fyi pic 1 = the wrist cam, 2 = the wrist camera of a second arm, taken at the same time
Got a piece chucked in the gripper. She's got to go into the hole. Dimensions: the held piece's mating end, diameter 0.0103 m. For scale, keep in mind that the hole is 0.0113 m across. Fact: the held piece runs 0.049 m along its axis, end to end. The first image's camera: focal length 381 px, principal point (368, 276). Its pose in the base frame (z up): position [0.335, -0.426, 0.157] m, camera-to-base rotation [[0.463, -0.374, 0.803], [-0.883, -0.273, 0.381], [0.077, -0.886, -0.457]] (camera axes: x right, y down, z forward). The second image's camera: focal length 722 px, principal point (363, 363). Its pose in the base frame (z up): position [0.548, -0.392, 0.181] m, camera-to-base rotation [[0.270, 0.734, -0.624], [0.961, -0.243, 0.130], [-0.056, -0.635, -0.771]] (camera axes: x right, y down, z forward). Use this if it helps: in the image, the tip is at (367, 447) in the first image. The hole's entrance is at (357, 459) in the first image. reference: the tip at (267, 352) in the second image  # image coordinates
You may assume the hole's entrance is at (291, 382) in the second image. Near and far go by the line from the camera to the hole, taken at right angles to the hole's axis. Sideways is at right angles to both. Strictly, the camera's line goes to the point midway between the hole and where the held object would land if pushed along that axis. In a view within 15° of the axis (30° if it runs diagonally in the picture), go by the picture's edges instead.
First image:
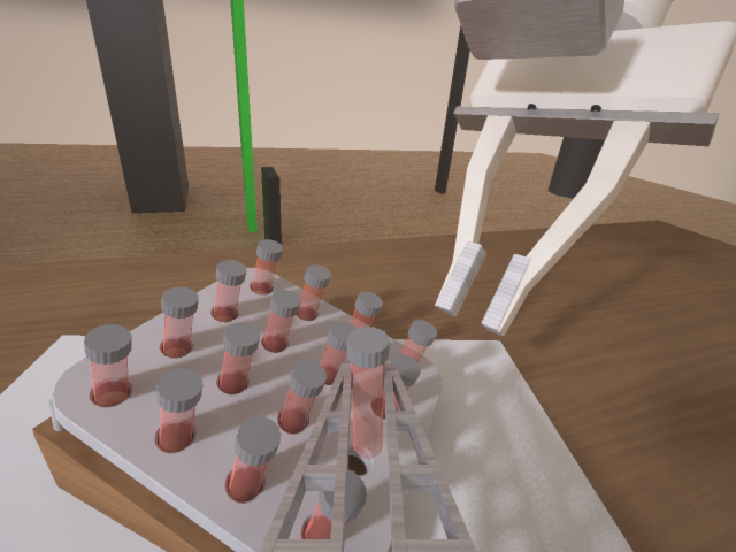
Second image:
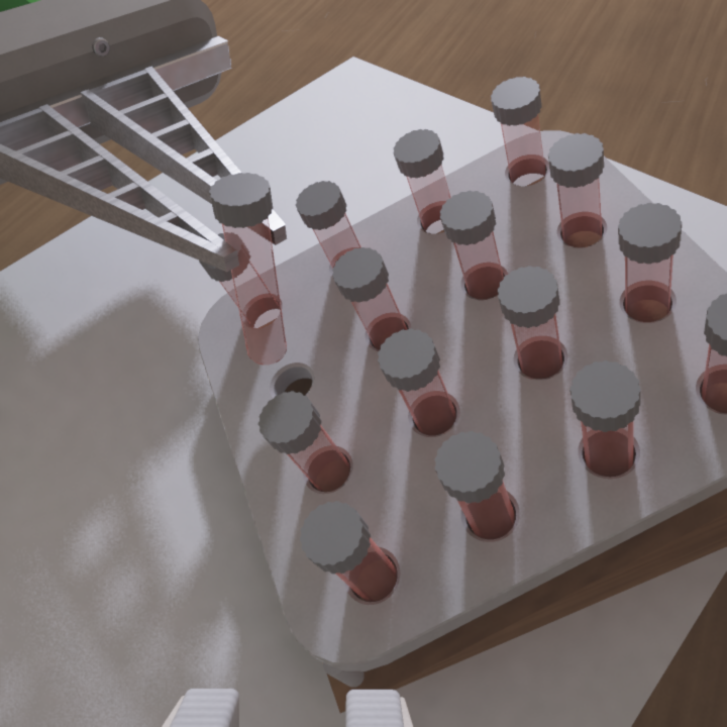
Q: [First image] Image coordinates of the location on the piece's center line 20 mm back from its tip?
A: (367, 408)

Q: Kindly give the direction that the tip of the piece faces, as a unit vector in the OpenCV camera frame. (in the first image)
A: [0.00, 0.87, 0.49]

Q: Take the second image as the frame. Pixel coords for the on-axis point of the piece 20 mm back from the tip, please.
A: (257, 293)

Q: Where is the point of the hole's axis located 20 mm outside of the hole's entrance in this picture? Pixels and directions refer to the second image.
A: (261, 342)

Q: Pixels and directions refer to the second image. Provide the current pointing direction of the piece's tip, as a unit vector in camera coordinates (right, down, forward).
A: [0.02, 0.69, 0.72]

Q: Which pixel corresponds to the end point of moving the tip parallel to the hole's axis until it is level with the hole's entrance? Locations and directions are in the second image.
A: (286, 377)

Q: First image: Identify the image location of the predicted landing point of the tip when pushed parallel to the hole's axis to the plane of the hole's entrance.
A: (357, 466)

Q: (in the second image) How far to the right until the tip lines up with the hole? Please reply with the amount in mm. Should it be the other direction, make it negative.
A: 0.4

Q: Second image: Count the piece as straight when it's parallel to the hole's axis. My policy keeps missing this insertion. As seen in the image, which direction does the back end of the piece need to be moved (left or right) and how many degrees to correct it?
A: Left, 19 degrees

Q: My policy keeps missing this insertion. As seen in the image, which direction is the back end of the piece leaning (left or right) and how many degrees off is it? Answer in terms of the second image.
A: Right, 19 degrees

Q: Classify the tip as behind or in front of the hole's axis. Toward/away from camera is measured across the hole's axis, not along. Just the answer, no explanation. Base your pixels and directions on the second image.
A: Behind

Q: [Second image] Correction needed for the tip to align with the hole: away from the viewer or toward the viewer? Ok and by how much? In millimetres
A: 2.6 mm toward

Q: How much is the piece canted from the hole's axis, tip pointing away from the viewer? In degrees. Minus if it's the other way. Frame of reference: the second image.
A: 0
